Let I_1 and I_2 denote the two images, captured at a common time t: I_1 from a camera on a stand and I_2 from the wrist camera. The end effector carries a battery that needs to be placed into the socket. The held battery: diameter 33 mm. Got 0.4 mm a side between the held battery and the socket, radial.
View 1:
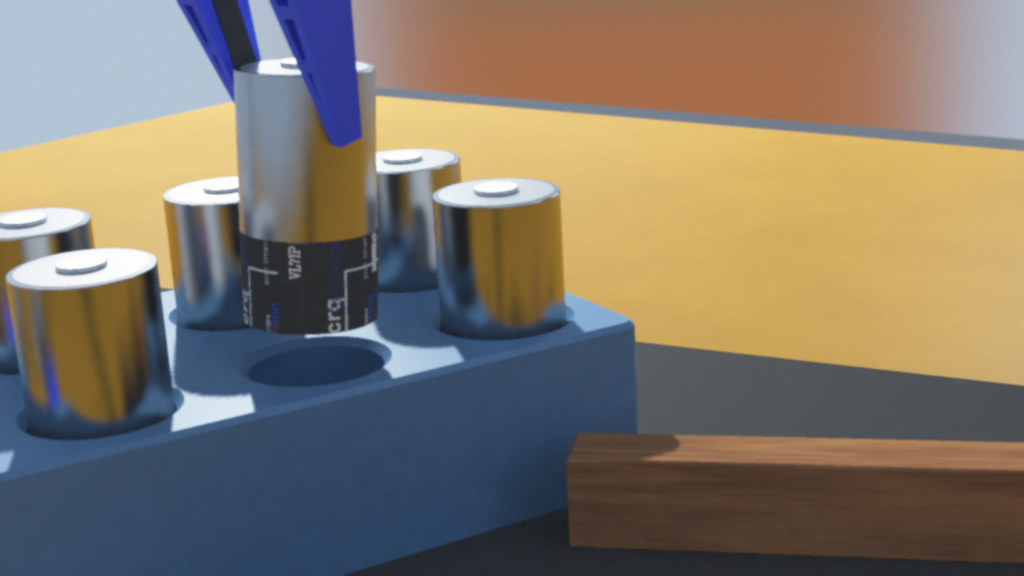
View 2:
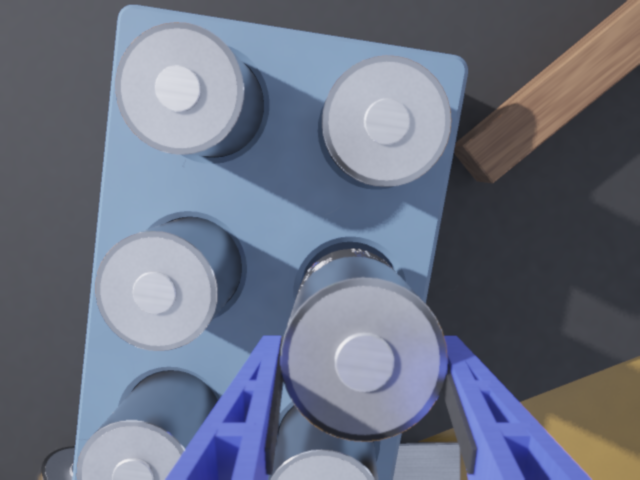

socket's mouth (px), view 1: x=315, y=360
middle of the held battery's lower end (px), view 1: x=311, y=316
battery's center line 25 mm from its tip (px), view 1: x=308, y=216
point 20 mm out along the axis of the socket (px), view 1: x=308, y=282
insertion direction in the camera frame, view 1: [0.05, 0.96, 0.29]
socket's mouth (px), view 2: x=350, y=292
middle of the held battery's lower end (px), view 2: x=351, y=301
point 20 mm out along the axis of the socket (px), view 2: x=351, y=309
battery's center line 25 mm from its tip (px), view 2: x=355, y=319
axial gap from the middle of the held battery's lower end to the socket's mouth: 11 mm
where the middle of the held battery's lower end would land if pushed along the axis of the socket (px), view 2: x=350, y=293
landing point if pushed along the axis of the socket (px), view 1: x=315, y=360
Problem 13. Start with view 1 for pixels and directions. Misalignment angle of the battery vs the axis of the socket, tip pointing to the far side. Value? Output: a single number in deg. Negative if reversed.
-1
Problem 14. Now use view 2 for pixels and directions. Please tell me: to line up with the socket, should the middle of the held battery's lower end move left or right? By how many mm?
0 mm
